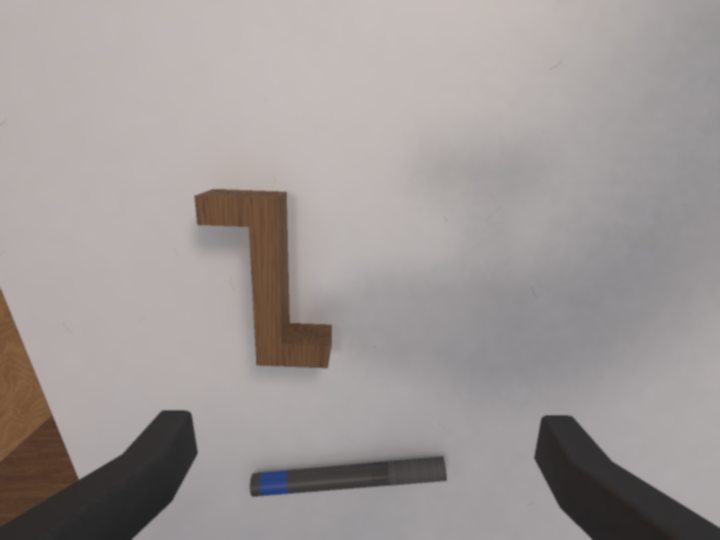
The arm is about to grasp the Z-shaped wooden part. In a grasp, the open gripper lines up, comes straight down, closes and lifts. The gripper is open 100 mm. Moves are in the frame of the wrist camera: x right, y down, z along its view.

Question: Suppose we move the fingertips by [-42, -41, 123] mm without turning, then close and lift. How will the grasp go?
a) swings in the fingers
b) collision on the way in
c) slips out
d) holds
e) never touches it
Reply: d

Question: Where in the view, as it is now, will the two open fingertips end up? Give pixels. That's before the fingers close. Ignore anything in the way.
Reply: [209, 282] and [375, 283]

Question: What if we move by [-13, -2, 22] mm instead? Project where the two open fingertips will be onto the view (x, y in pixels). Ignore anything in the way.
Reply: [182, 402] and [471, 406]

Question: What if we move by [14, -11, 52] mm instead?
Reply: [278, 359] and [516, 362]

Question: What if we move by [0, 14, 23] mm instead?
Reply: [221, 446] and [508, 451]

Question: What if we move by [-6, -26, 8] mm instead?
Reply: [185, 341] and [505, 344]

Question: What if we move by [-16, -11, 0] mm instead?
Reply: [141, 395] and [482, 399]
